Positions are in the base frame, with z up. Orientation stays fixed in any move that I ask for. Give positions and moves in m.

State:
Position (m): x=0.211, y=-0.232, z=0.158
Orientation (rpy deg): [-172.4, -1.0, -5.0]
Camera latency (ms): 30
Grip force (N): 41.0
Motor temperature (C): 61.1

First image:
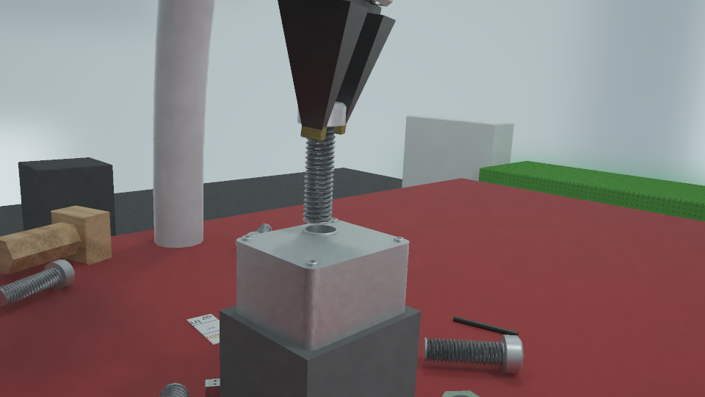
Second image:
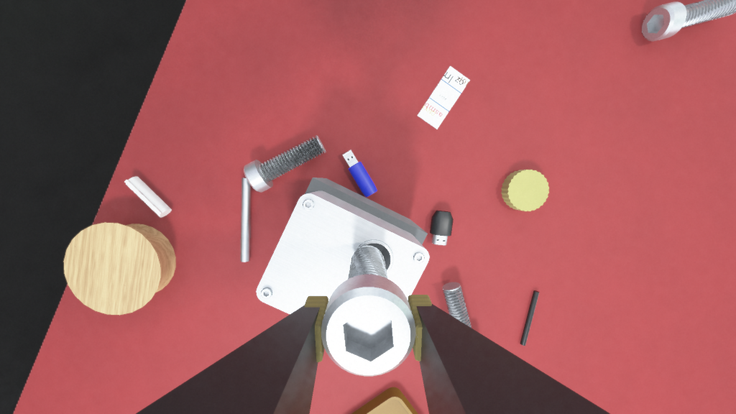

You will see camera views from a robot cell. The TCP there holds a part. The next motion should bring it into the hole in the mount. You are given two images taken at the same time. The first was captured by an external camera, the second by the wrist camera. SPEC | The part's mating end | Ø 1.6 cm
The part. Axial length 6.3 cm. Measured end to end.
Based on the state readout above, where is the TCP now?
x=0.211, y=-0.232, z=0.158
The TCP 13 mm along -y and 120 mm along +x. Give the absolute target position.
x=0.331, y=-0.245, z=0.158
